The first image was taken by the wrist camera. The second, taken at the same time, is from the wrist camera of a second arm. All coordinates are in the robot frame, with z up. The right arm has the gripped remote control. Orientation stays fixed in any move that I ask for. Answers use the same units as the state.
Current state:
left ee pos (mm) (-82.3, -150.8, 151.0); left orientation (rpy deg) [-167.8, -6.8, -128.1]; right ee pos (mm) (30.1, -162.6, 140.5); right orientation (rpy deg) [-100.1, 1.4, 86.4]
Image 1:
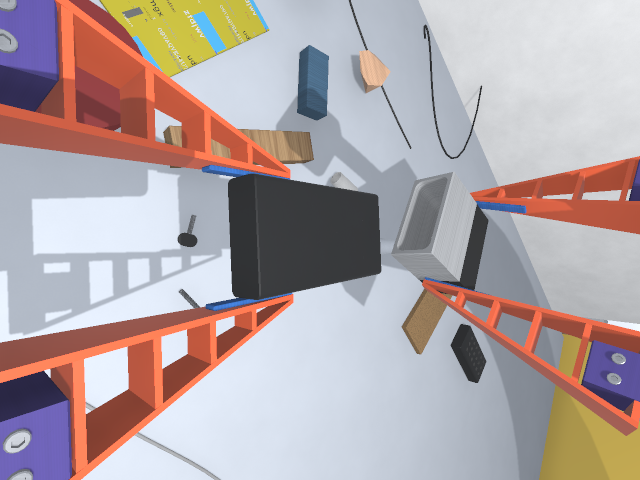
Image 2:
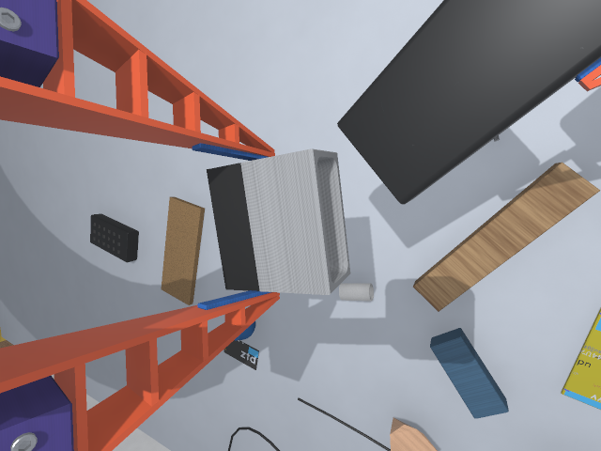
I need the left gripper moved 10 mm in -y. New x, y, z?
(-82.3, -160.8, 151.0)
